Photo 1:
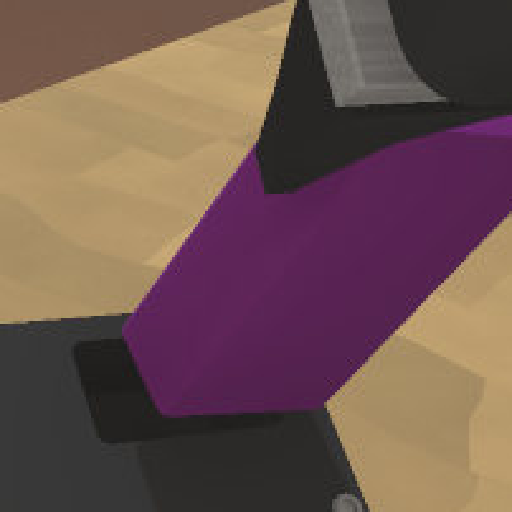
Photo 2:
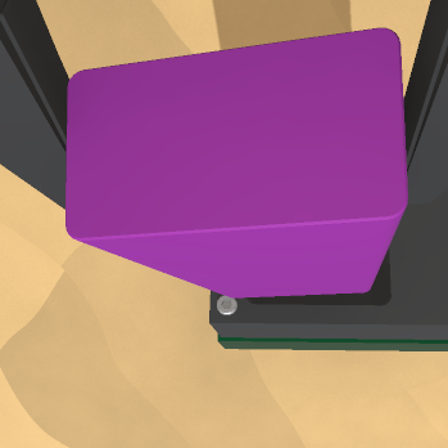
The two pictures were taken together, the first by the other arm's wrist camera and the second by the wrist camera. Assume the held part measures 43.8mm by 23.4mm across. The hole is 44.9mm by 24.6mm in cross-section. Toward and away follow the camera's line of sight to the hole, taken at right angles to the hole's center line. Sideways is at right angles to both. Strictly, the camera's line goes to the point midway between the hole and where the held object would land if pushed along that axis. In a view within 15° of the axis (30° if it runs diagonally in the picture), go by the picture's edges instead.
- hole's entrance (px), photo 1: [177, 383]
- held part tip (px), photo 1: [222, 368]
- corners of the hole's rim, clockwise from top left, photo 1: [68, 342], [248, 326], [287, 424], [100, 445]
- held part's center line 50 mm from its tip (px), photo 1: [356, 209]
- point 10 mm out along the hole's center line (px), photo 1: [196, 361]
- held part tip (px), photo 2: [295, 256]
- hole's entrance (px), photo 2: [318, 266]
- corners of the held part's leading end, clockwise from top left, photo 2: [224, 223], [369, 212], [372, 292], [225, 298]
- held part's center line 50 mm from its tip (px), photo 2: [266, 208]
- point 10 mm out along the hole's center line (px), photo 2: [321, 256]
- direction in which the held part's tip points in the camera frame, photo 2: [0.18, 0.07, 0.98]
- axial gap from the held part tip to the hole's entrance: 7 mm
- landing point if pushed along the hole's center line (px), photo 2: [294, 263]
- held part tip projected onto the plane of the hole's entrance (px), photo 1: [208, 383]
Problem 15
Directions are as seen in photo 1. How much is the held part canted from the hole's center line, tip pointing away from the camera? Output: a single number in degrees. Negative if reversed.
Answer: -12
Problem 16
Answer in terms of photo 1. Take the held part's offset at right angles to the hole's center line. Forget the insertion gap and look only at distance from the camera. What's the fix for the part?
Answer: Move it toward the camera.
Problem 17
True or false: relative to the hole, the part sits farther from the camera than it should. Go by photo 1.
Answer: True
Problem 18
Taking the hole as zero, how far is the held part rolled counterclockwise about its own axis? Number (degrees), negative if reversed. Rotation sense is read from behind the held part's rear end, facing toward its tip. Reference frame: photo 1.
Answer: 1
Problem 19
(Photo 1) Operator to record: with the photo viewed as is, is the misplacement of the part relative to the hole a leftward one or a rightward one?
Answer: Rightward
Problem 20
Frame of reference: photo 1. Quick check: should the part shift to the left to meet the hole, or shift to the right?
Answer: It should shift to the left.
